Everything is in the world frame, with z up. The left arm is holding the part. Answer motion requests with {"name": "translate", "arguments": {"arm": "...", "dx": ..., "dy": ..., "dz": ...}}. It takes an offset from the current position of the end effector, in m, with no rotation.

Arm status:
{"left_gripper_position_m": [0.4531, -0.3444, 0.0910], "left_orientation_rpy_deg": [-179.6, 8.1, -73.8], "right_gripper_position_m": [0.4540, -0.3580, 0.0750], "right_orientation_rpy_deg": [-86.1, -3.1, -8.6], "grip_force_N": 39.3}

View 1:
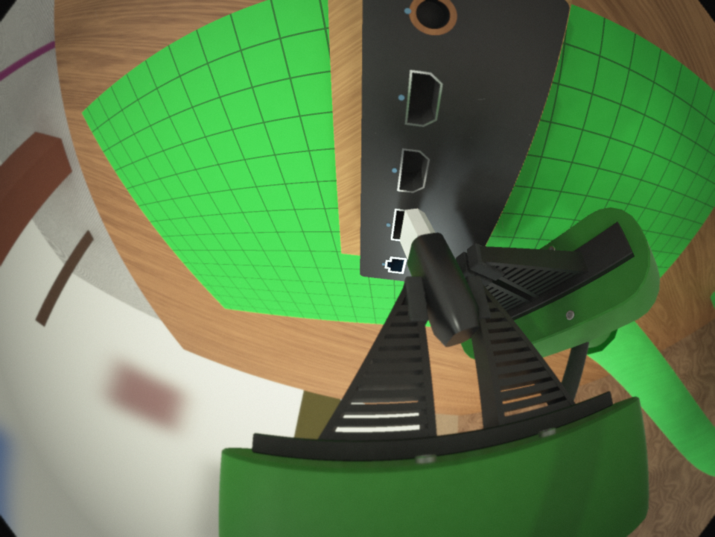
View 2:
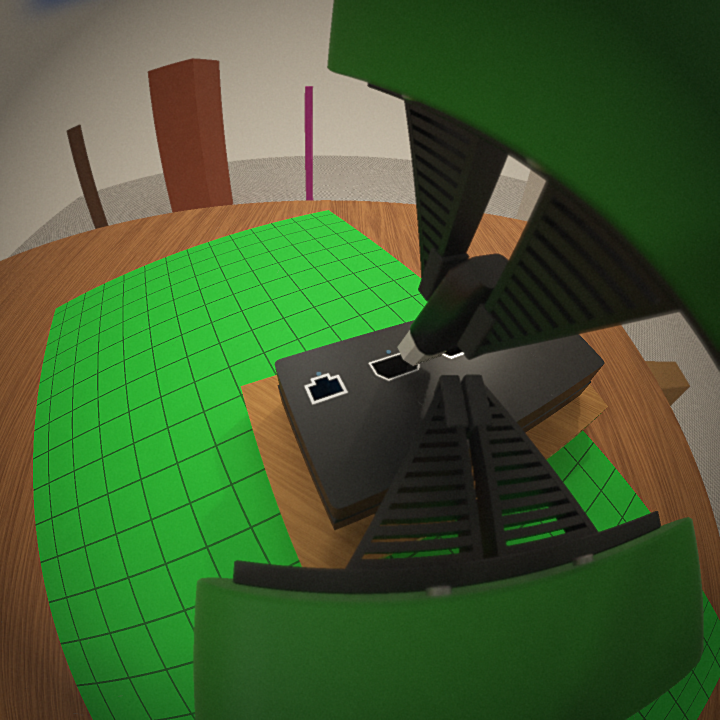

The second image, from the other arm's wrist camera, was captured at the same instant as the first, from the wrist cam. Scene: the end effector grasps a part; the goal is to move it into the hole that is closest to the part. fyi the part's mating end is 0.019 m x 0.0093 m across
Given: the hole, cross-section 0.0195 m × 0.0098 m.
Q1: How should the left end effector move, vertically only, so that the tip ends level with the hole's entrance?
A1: {"name": "translate", "arguments": {"arm": "left", "dx": 0.0000, "dy": 0.0000, "dz": -0.0076}}

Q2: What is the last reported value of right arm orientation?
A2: [-86.1, -3.1, -8.6]

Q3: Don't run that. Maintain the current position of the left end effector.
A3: {"name": "translate", "arguments": {"arm": "left", "dx": 0.0000, "dy": 0.0000, "dz": 0.0000}}
